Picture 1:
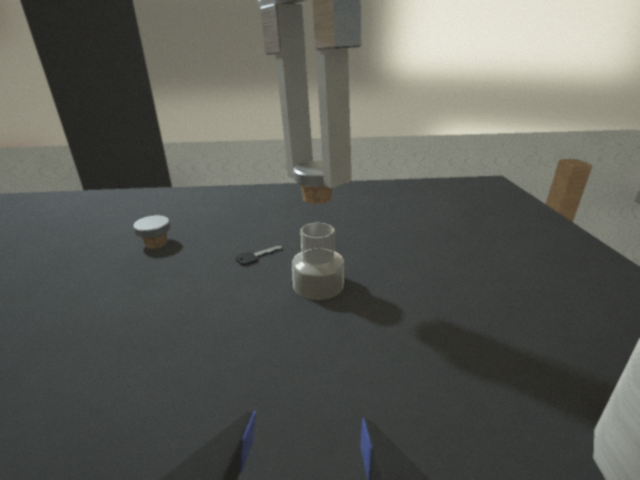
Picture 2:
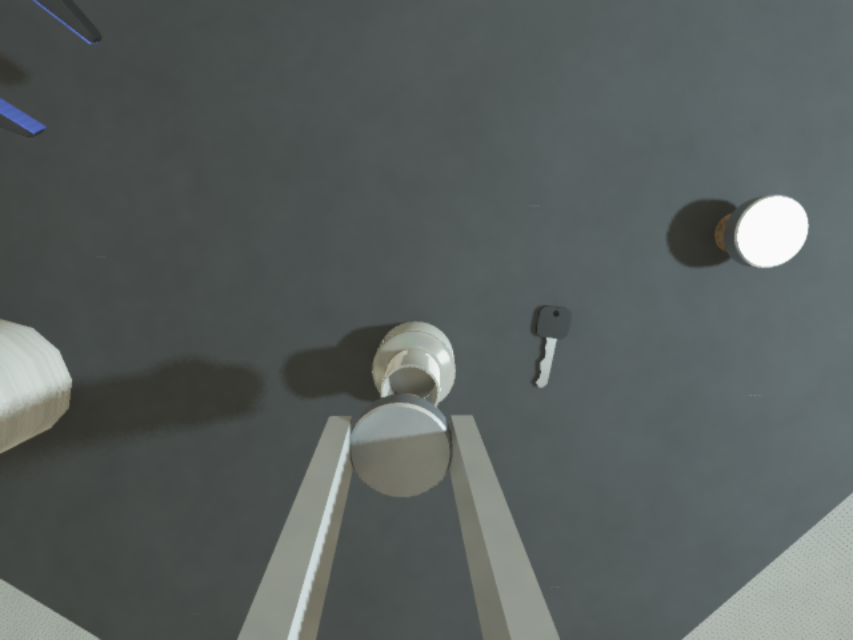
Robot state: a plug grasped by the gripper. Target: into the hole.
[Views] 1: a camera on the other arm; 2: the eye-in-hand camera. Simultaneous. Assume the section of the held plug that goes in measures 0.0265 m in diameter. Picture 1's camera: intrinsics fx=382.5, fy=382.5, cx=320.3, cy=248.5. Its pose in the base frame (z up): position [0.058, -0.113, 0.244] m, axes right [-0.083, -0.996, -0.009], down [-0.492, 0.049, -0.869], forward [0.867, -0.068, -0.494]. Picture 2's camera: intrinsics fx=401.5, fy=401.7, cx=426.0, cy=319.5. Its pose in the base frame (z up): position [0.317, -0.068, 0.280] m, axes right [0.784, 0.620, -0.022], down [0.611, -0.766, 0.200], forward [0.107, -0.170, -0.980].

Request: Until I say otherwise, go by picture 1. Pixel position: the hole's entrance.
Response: [317, 229]
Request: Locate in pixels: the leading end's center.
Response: [317, 198]
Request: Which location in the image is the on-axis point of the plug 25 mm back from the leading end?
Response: [316, 169]
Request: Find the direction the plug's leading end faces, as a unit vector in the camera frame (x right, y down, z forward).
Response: [0.00, 0.87, 0.49]
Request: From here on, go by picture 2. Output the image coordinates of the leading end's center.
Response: [405, 419]
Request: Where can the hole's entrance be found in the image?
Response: [410, 393]
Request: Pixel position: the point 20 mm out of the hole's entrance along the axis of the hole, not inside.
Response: [407, 410]
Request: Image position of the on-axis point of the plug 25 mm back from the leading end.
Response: [400, 450]
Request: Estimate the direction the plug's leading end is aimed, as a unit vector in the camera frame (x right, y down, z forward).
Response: [0.02, -0.21, 0.98]
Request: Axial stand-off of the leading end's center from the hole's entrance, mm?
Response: 29.0 mm
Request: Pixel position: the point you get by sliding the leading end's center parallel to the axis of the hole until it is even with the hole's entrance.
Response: [410, 393]
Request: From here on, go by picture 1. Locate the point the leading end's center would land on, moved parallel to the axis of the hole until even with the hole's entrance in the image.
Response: [317, 229]
